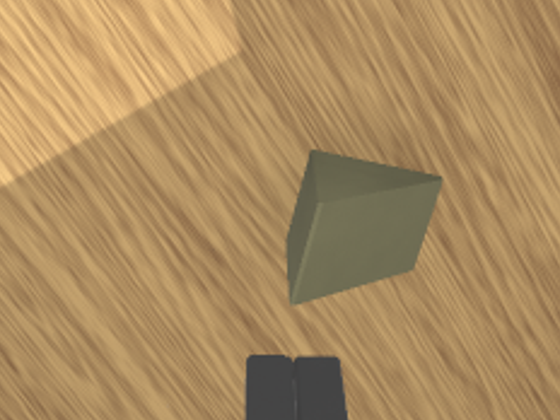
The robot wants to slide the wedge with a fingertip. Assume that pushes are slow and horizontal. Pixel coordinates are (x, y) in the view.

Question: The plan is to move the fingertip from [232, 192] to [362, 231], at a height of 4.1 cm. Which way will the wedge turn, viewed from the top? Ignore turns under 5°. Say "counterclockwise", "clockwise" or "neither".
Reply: clockwise
